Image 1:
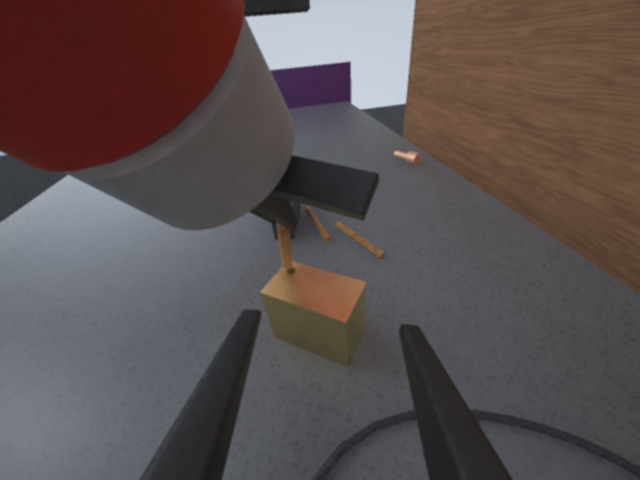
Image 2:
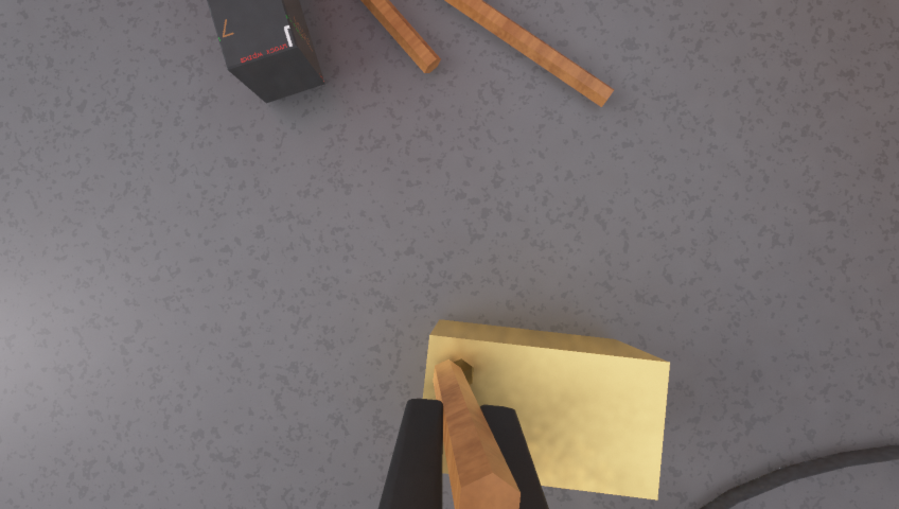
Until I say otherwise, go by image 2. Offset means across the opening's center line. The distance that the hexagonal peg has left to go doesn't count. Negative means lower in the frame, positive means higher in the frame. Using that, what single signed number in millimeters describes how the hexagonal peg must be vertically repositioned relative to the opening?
-0.6 mm
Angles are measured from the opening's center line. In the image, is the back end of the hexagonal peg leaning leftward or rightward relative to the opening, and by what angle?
Rightward, 6°
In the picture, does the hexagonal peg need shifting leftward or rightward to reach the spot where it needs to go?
It needs shifting rightward.
